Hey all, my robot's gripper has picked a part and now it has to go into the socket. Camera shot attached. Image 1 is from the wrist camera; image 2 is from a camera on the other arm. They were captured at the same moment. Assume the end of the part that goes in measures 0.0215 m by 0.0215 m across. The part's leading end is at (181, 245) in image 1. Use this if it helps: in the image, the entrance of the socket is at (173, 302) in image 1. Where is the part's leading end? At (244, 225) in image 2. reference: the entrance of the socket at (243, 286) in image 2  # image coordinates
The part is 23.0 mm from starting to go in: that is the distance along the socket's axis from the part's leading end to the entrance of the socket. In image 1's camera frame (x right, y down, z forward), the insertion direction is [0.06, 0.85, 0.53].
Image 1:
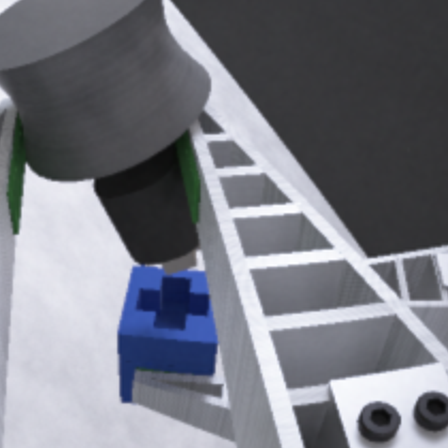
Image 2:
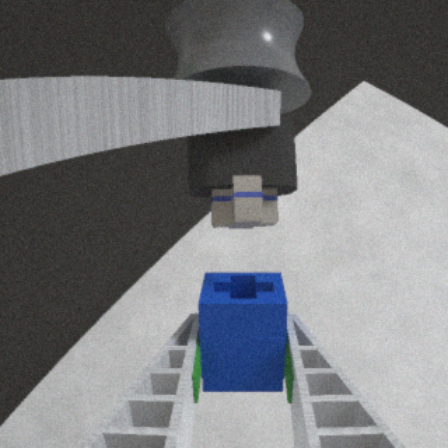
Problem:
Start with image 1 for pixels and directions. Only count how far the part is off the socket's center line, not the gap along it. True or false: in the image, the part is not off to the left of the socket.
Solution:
True

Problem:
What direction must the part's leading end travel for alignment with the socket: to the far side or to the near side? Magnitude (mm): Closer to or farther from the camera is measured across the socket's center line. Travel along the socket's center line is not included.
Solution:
0.4 mm to the near side

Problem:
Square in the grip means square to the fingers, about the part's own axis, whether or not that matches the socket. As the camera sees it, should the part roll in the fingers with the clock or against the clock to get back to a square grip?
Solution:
against the clock

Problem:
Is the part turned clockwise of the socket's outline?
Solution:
No.

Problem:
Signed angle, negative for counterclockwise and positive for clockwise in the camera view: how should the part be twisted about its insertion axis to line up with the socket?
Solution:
8°

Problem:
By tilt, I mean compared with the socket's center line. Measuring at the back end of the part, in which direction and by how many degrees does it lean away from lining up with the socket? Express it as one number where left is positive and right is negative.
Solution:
+21°

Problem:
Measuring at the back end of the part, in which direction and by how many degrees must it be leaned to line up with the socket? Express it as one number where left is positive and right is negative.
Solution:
-21°

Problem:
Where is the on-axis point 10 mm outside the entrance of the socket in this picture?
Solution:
(173, 279)

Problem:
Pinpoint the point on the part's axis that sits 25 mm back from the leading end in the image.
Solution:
(148, 179)

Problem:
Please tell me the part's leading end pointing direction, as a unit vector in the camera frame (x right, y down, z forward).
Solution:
[0.42, 0.79, 0.46]

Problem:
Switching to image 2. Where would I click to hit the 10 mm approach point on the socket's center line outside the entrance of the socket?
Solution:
(243, 260)

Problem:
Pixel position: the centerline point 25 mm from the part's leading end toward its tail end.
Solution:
(241, 154)

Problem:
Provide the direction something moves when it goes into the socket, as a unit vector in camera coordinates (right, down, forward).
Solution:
[0.00, 0.88, 0.48]

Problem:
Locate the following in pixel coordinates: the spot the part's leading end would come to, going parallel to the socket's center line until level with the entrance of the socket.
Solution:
(244, 288)

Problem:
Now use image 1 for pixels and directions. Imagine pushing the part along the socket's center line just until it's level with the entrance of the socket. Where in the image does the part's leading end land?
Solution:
(179, 301)
